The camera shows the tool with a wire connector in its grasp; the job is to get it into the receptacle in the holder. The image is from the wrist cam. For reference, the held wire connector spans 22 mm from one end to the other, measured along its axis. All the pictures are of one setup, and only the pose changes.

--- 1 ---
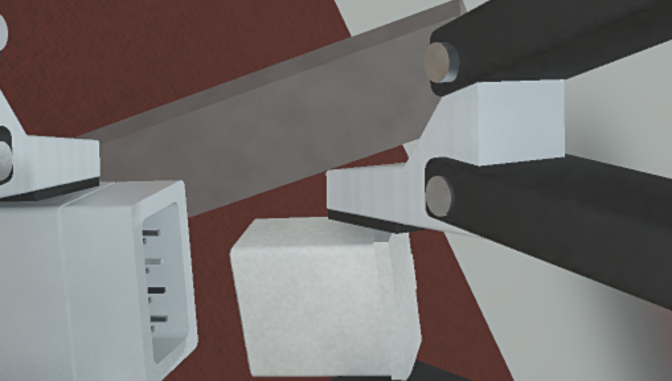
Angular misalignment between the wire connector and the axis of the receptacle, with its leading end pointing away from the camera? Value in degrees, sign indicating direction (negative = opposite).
1
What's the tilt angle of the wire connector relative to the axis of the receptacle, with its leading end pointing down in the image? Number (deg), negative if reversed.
1
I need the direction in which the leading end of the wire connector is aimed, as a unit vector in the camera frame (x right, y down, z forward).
[-0.98, 0.06, 0.18]

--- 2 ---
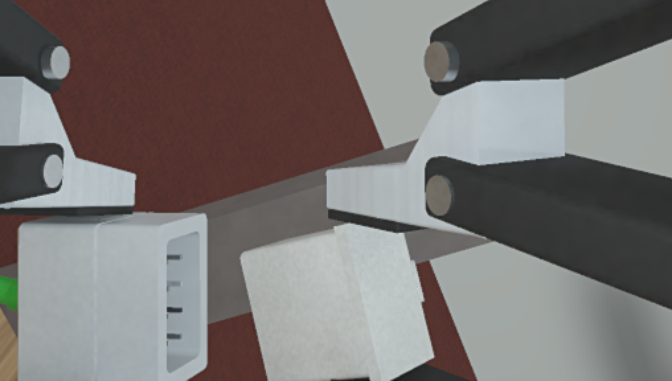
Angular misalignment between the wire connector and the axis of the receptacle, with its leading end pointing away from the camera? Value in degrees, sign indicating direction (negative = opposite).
28
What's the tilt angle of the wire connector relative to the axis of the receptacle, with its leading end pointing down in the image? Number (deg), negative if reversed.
7
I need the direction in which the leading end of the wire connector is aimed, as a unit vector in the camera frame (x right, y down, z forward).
[-0.77, 0.26, 0.58]

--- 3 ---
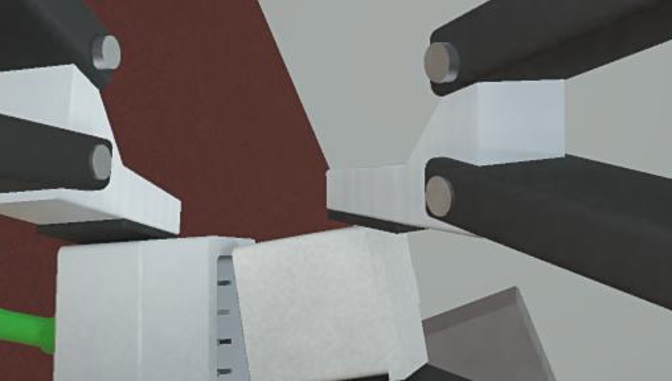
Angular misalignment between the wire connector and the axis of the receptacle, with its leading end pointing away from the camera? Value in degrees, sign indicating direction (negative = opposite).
4
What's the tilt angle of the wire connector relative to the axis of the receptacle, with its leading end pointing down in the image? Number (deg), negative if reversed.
5
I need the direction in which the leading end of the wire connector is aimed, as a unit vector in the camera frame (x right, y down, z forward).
[-0.95, 0.20, 0.24]

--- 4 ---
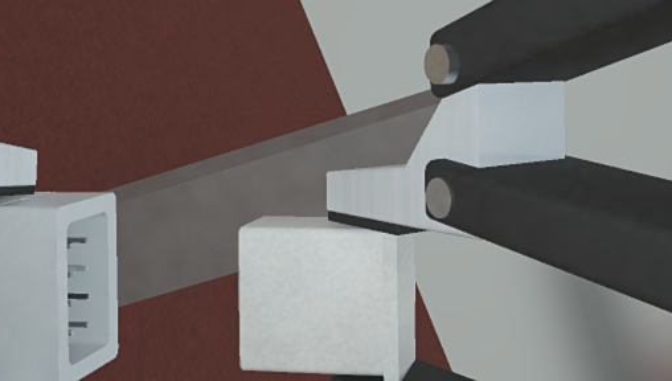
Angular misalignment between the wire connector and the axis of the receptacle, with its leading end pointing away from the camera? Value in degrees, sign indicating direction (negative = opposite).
0
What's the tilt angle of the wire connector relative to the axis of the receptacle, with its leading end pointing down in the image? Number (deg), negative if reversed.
0
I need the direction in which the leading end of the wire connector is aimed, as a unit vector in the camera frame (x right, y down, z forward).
[-0.99, 0.01, 0.17]

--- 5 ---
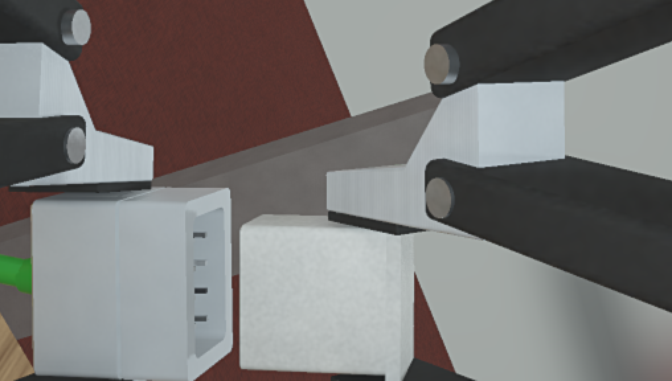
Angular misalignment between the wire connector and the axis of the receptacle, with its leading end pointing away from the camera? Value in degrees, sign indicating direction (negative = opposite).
-3
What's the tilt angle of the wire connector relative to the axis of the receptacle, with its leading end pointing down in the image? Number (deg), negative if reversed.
0
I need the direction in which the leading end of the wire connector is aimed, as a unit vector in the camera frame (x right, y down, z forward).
[-0.99, -0.01, 0.12]

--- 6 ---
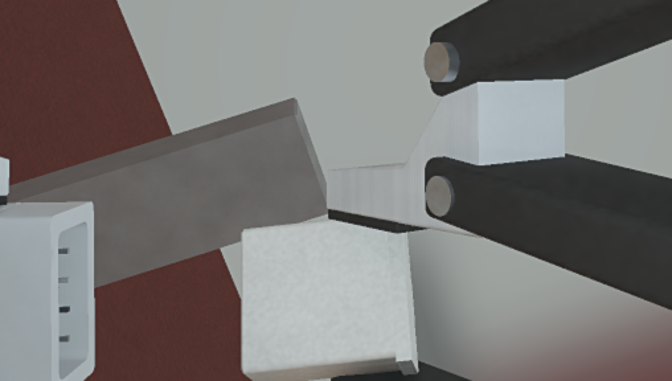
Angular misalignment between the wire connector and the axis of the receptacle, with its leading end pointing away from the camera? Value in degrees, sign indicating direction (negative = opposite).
3
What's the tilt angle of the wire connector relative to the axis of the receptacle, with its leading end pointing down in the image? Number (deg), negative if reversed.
5
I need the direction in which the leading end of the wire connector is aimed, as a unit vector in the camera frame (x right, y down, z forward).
[-0.99, 0.11, 0.01]

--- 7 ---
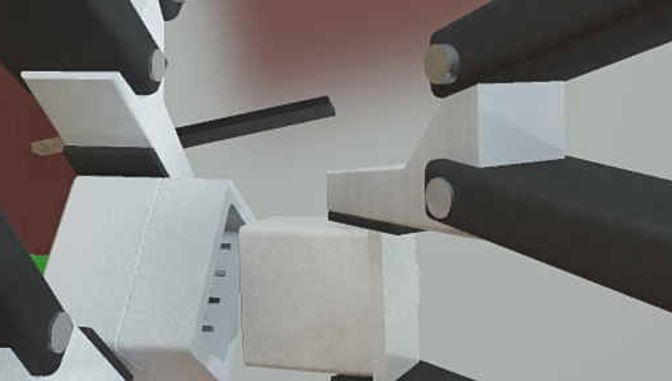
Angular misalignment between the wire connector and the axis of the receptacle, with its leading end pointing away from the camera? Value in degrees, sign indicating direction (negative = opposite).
13
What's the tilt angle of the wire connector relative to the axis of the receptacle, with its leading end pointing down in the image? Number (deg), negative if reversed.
-1
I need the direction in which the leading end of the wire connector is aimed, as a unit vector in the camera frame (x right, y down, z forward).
[-0.93, 0.04, 0.35]

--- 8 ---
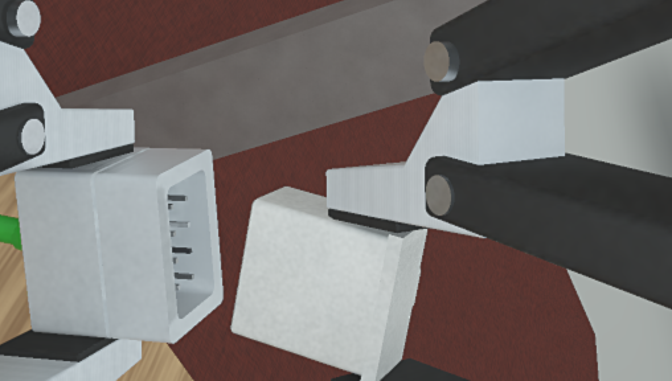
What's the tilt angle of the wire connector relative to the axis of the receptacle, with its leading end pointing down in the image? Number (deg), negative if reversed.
-13
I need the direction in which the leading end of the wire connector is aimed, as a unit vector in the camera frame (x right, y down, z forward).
[-0.94, -0.22, 0.27]
